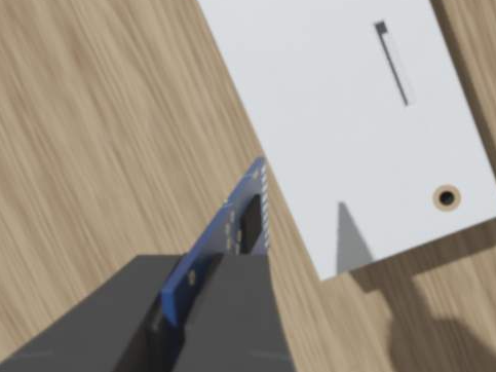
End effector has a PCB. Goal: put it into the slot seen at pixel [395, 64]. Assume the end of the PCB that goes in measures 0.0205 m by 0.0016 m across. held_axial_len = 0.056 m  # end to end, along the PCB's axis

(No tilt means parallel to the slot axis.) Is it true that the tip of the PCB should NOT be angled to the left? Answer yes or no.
no

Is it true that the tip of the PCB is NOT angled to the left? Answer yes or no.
yes

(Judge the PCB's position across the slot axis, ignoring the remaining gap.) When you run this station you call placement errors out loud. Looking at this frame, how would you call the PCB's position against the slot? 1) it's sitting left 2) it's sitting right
1

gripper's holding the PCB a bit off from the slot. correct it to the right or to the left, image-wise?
to the right

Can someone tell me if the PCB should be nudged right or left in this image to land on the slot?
It should be nudged right.

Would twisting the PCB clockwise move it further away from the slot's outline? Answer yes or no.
Yes

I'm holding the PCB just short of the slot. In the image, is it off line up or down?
down

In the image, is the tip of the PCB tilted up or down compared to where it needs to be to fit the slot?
up

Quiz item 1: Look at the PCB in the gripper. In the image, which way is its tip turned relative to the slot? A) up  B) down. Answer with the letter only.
A
